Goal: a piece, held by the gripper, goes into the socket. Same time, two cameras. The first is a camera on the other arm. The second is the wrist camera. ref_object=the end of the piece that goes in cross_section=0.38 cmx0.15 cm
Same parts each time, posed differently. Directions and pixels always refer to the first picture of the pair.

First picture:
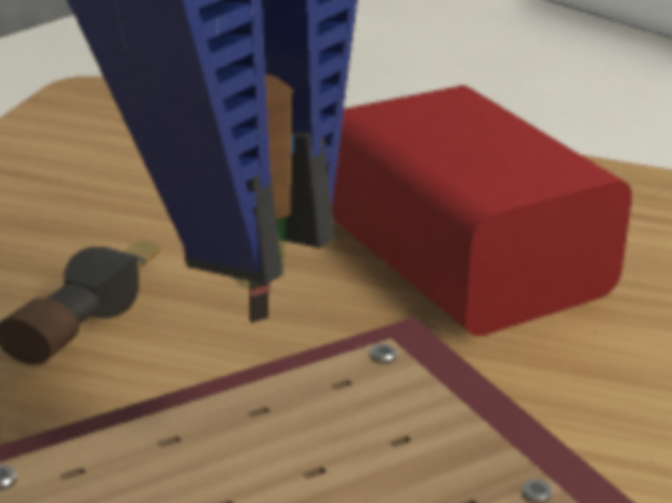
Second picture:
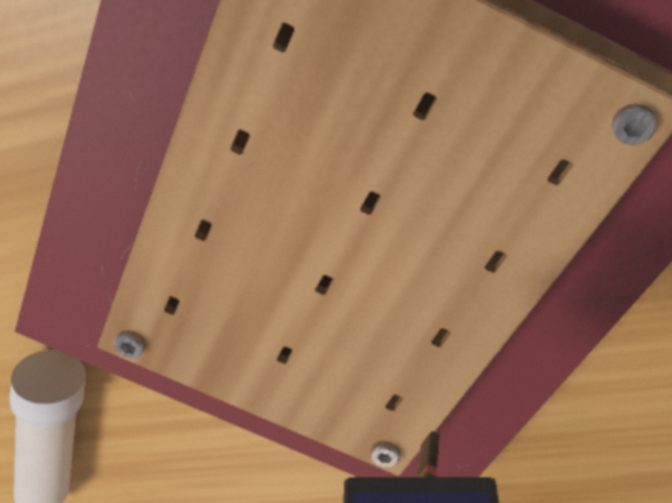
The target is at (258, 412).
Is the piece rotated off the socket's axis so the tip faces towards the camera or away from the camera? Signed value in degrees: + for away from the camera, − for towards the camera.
0
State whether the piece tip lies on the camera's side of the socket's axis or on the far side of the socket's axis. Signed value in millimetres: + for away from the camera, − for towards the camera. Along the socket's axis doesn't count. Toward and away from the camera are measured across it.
0.0
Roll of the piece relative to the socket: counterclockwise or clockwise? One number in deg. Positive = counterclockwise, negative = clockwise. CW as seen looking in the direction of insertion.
0
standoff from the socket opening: 21.0 mm

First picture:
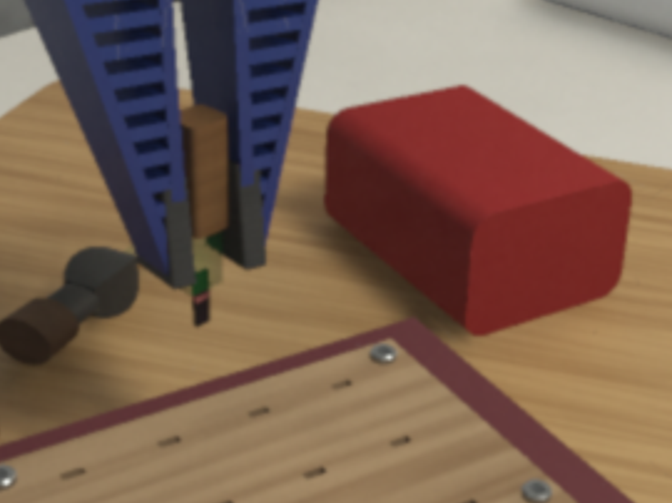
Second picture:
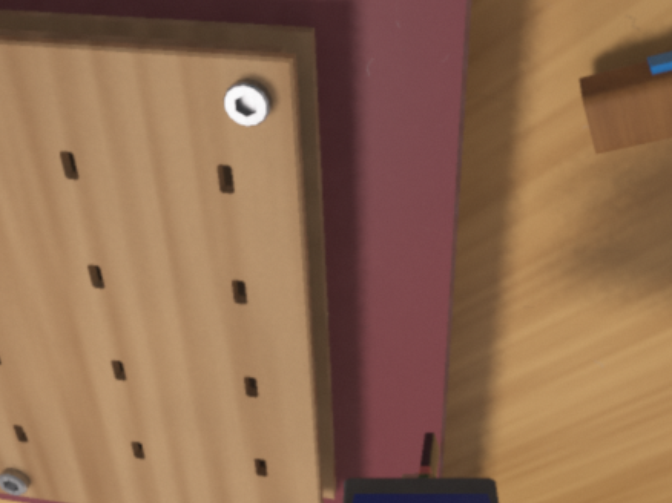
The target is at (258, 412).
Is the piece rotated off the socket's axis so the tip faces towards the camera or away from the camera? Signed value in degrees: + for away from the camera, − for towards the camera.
0
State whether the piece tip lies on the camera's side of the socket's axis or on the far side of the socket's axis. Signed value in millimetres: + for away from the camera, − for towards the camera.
+26.0
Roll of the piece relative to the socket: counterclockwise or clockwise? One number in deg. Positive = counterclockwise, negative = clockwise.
+15
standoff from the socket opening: 4.1 mm

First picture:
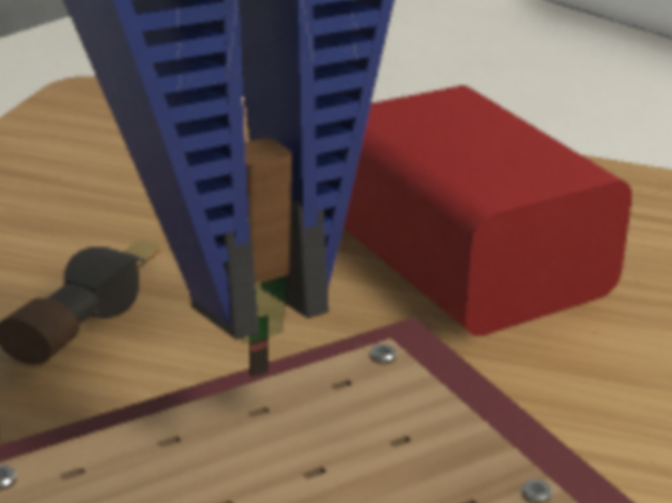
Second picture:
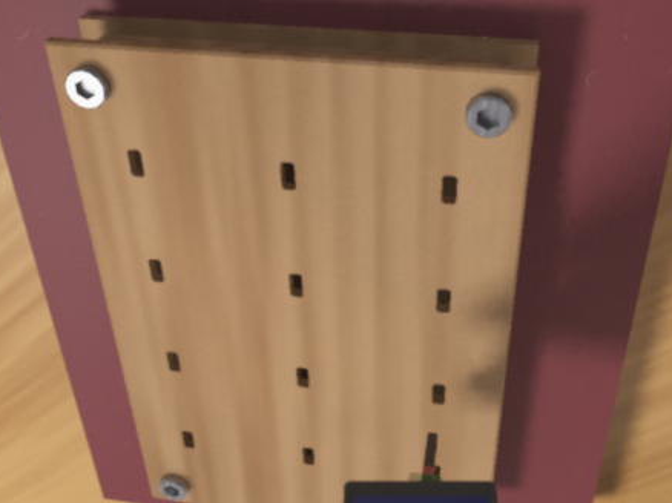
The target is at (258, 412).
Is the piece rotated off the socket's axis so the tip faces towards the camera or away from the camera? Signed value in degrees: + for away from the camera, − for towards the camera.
0
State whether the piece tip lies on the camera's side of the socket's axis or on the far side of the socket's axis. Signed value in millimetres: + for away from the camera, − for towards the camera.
0.0
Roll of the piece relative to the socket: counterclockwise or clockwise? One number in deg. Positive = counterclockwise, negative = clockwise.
0
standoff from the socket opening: 9.0 mm
